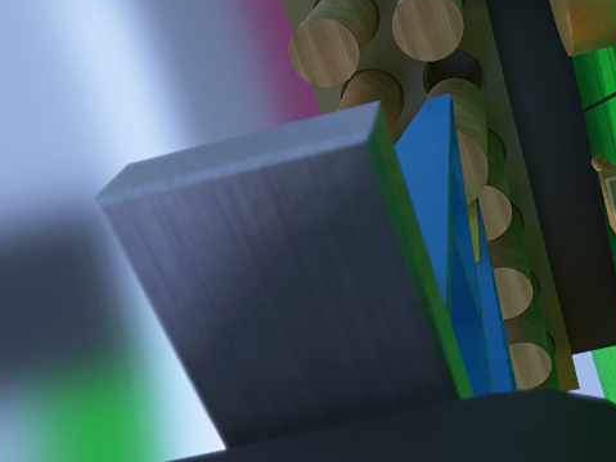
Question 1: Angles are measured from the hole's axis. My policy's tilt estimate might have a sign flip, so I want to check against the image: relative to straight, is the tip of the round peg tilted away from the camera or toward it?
The tip is tilted away from the camera.
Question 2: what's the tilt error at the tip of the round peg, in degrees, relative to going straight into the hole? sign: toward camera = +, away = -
-7°
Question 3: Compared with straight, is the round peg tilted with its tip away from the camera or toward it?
It's tilted with its tip away from the camera.
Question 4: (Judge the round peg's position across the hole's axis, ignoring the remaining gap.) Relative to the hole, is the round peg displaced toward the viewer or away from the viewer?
Away from the viewer
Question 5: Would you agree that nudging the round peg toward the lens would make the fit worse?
No
